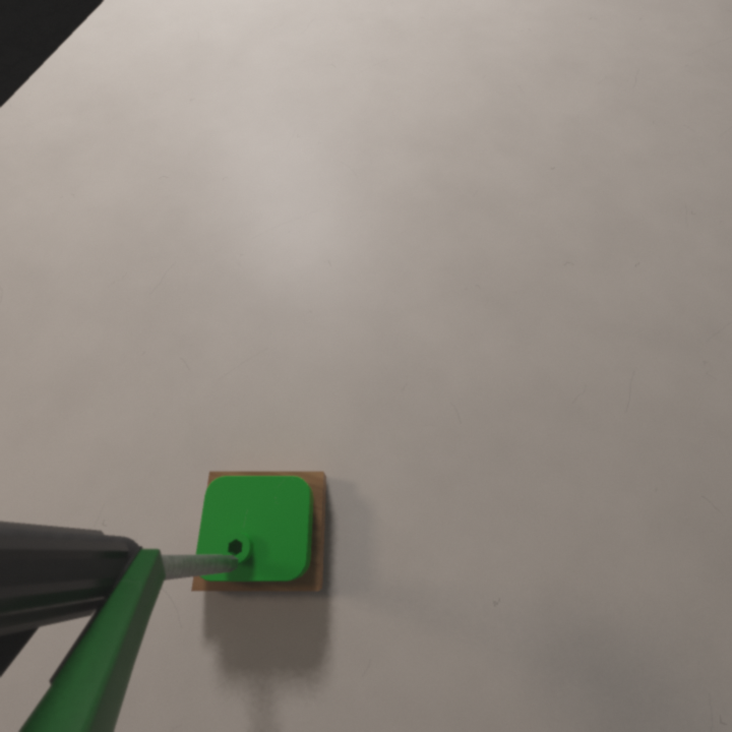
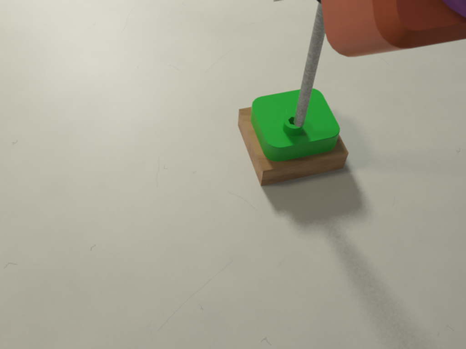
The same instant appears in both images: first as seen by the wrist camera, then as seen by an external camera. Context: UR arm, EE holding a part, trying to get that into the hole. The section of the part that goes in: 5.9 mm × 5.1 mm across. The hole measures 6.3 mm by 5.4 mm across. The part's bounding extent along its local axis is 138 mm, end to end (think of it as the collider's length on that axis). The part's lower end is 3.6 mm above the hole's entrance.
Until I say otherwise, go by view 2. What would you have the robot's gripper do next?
Shift the part 3.0 mm to the left and 4.7 mm away from the viewer. Then slide it straight in.
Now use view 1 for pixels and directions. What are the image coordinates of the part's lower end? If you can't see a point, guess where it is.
(231, 563)
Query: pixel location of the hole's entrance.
(235, 547)
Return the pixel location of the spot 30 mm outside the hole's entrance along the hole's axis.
(209, 546)
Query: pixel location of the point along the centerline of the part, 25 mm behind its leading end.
(209, 564)
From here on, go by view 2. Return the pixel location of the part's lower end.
(298, 123)
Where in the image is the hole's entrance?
(293, 120)
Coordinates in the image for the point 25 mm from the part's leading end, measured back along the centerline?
(305, 92)
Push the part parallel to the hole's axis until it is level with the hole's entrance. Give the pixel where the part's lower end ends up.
(297, 127)
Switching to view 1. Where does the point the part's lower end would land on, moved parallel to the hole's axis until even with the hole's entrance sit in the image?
(234, 563)
